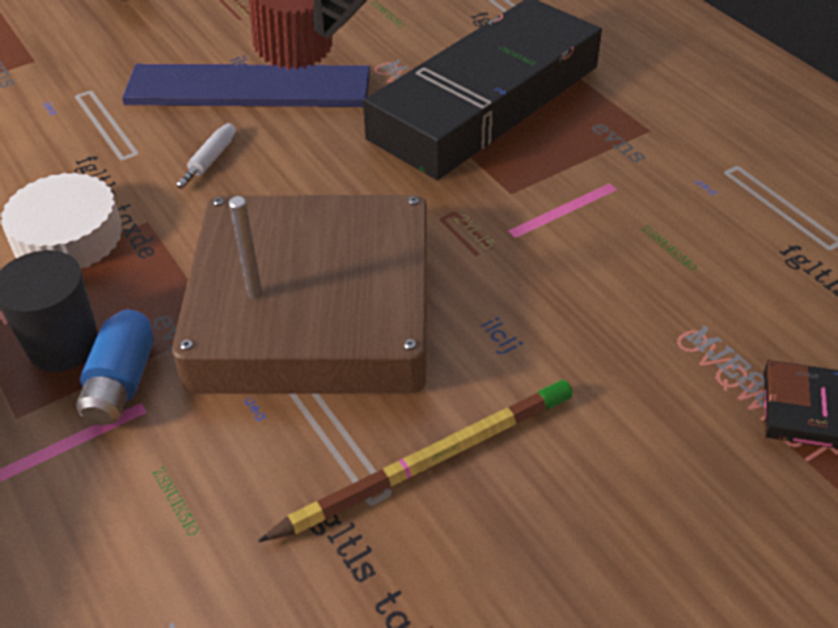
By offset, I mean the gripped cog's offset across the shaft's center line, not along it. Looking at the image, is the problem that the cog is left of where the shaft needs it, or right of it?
It's right of it.

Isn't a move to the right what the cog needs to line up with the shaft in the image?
No

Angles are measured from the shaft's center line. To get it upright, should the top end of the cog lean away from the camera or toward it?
away

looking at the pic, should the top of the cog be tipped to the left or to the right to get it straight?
left

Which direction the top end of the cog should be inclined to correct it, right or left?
It should be inclined to the left.

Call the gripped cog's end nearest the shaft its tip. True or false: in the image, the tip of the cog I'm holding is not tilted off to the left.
False

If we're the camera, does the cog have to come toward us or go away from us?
toward us

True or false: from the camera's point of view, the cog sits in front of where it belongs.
False

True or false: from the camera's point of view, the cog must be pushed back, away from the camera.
False
